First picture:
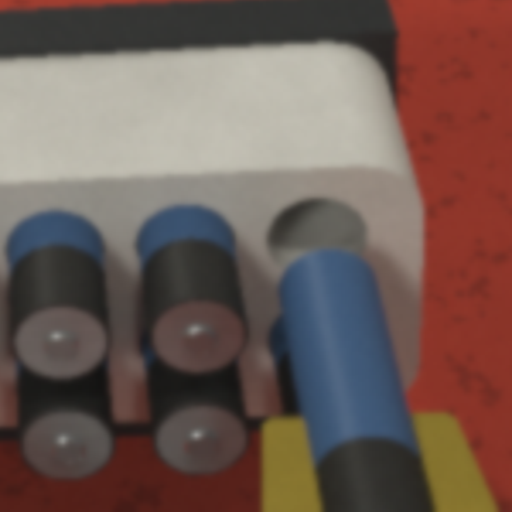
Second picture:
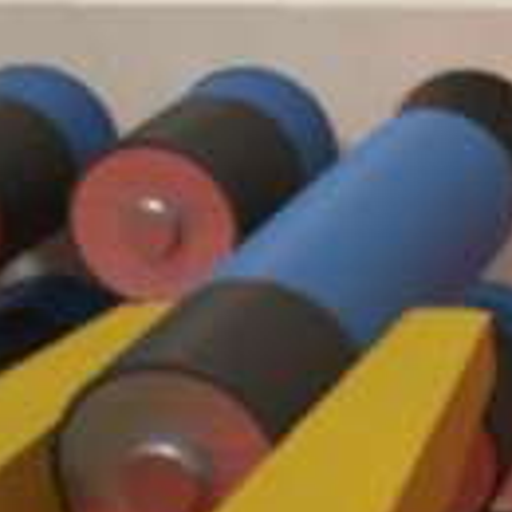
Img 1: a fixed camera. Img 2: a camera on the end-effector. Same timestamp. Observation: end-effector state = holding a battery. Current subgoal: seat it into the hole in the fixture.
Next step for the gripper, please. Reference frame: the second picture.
It's lined up and straight, so slide it straight in.
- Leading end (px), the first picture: (327, 286)
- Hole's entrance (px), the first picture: (316, 238)
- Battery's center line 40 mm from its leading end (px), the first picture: (372, 493)
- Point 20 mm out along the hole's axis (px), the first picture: (337, 330)
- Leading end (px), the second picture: (436, 192)
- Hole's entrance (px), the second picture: (472, 151)
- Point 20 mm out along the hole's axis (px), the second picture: (399, 230)
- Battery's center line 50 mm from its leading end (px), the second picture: (168, 476)
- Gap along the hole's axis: 10.5 mm
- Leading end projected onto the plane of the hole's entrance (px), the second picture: (472, 153)
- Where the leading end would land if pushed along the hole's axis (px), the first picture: (317, 238)
